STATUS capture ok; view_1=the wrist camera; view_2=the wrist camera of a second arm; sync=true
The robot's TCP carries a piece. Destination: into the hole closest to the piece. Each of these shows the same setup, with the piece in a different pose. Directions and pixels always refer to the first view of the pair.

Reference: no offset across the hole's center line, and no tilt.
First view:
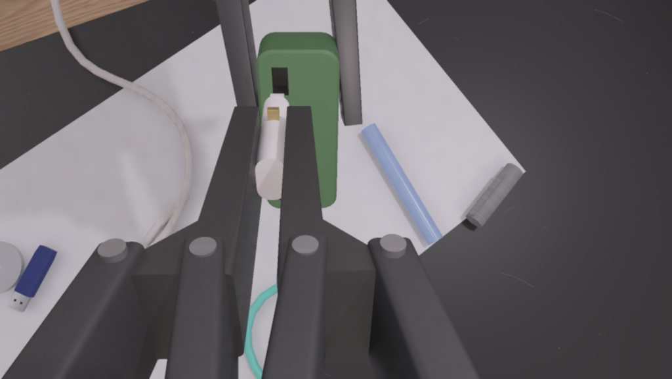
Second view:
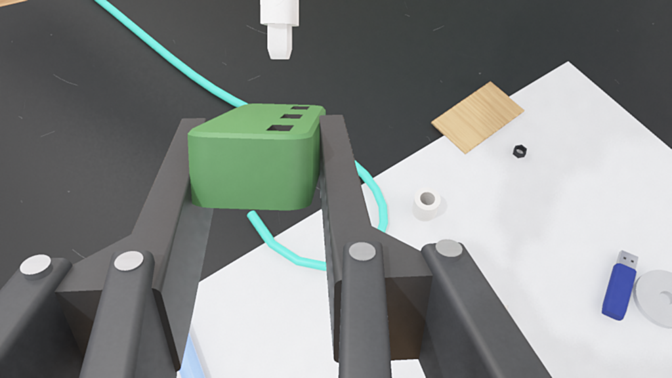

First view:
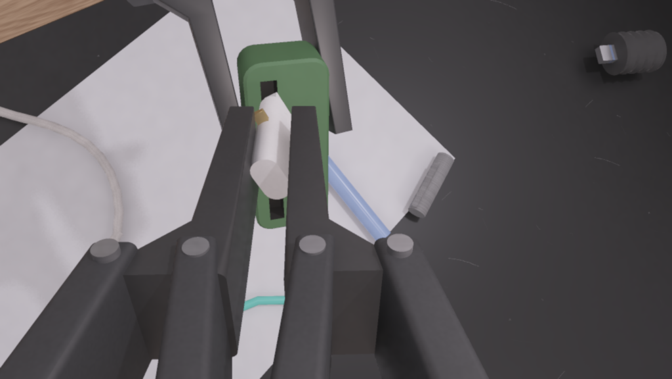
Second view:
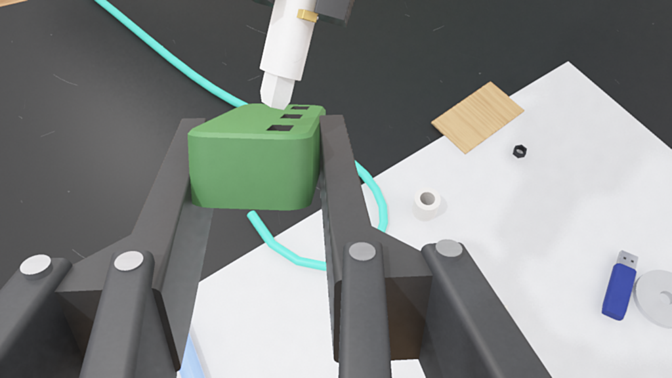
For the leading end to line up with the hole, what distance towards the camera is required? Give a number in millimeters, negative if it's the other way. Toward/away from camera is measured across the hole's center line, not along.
0.9

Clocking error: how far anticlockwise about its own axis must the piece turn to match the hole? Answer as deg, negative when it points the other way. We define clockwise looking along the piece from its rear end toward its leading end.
-27
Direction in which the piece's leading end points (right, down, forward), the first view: [-0.04, -0.60, 0.80]
